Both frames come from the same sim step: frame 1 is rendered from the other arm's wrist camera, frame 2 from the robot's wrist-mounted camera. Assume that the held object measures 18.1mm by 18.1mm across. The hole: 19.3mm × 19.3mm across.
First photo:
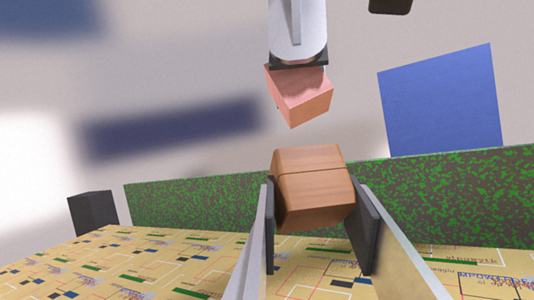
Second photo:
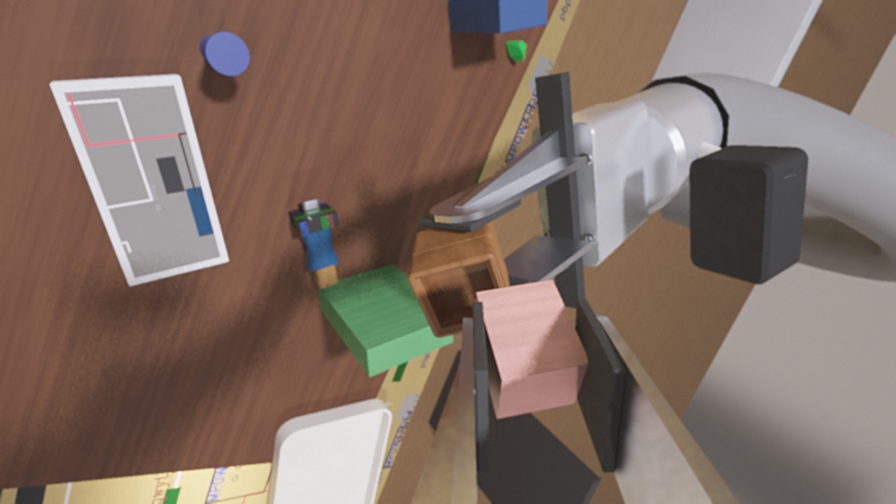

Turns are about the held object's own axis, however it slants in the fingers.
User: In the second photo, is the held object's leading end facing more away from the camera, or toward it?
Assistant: Away
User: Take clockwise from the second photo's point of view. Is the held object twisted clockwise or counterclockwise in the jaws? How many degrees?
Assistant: 2 deg clockwise
